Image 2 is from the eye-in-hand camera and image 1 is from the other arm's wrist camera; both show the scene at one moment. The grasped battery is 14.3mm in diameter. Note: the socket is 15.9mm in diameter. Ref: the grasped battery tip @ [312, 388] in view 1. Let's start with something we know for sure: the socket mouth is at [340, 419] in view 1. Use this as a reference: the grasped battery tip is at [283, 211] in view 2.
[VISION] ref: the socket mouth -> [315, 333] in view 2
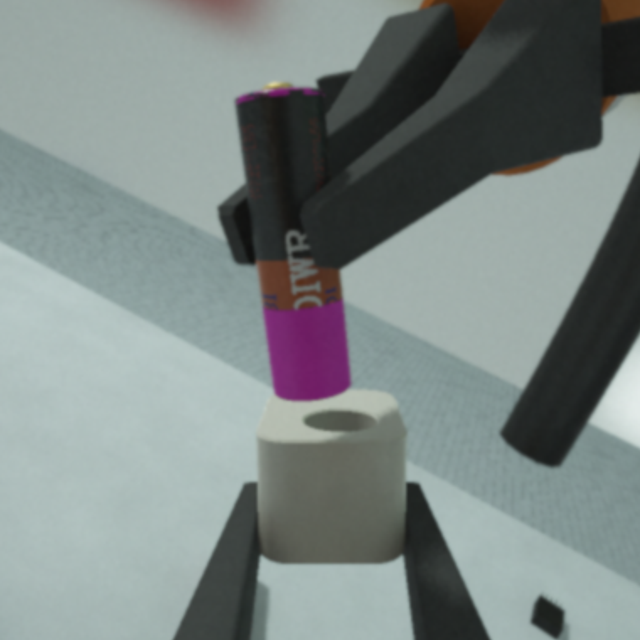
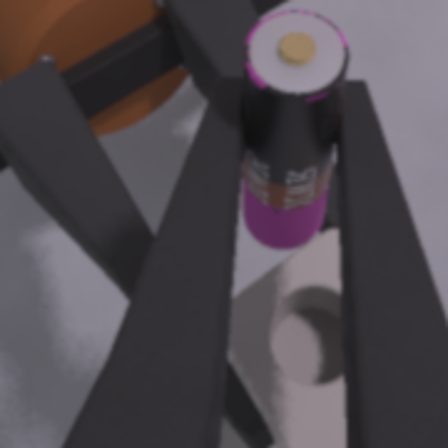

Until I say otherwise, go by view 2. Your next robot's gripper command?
Swing the grasped battery's tail end 2° left and 7° down in the image, pivoting on its tip. Move the grasped battery 6 mm right and 18 mm down in the image. Then push it straight in.
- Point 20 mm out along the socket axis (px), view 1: [340, 327]
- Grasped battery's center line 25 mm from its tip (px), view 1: [297, 251]
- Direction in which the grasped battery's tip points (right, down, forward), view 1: [0.10, 0.95, 0.28]
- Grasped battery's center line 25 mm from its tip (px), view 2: [289, 141]
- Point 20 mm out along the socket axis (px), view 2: [318, 308]
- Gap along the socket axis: 11 mm
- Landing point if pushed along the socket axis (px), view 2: [283, 230]
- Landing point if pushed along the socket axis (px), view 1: [313, 448]
